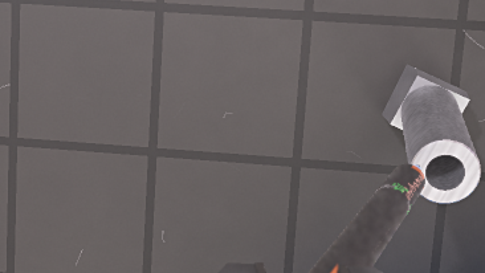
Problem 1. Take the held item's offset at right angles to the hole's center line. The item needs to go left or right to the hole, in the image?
Right
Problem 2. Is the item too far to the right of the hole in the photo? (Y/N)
N
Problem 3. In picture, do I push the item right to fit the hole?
Yes
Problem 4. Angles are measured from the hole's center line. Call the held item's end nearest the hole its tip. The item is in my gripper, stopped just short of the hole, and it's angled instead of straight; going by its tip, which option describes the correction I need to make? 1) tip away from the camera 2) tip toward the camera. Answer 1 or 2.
2
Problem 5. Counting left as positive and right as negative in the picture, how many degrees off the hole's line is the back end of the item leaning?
12°
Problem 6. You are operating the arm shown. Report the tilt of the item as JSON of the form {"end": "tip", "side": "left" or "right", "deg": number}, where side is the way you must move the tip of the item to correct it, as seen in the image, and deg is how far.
{"end": "tip", "side": "left", "deg": 12}
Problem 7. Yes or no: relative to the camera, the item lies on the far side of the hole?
No
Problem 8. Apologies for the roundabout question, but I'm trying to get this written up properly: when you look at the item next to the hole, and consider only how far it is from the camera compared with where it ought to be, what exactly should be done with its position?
Move it farther from the camera
